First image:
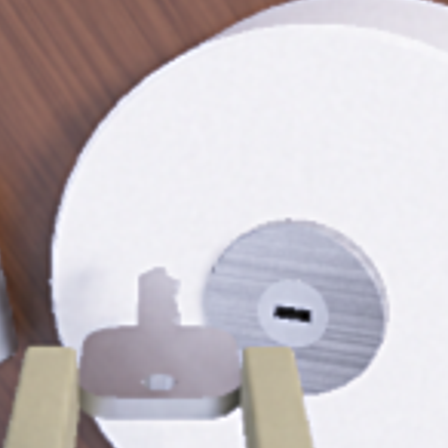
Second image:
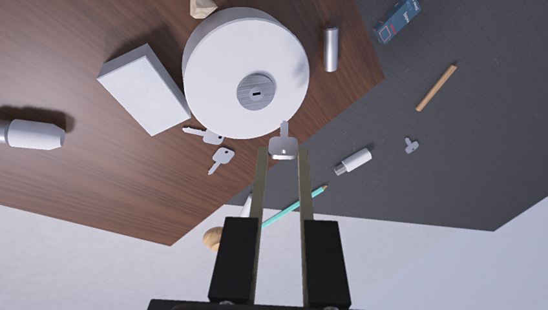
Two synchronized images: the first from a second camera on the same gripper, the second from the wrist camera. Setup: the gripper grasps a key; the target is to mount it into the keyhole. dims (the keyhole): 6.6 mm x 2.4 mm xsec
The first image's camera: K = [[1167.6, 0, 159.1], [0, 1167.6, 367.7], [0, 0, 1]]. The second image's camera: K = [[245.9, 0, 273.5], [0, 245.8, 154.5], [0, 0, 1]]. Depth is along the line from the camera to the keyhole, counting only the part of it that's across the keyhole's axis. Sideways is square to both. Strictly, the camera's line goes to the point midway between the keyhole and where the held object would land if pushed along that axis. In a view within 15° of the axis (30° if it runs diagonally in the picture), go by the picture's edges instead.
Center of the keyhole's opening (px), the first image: (292, 313)
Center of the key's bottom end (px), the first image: (159, 274)
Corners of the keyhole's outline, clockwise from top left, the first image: (274, 304), (311, 310), (311, 323), (273, 317)
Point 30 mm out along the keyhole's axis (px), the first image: (240, 391)
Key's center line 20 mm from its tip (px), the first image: (159, 331)
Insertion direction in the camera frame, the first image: [0.35, -0.42, 0.84]
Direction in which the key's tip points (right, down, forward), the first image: [0.00, -0.46, 0.89]
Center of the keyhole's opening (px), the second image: (256, 93)
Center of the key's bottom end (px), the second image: (284, 121)
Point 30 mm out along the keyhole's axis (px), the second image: (267, 113)
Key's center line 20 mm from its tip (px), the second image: (283, 137)
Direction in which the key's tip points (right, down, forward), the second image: [0.05, -0.67, 0.74]
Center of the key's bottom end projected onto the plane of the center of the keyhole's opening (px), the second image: (274, 106)
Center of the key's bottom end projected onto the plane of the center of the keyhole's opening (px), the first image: (209, 224)
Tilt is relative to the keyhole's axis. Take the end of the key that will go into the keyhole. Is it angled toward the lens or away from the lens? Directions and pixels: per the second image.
Away from the lens
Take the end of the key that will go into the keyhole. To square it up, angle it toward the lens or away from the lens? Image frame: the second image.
Toward the lens
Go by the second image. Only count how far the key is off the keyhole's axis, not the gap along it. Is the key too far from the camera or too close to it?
Too far from the camera, by 19.2 mm.
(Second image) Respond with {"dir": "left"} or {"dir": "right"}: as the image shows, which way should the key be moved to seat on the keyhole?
{"dir": "left"}
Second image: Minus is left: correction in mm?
-7.7 mm
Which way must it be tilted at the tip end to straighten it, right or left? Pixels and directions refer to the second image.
left
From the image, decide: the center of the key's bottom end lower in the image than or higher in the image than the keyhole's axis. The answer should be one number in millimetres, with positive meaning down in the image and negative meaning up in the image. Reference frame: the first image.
-14.1
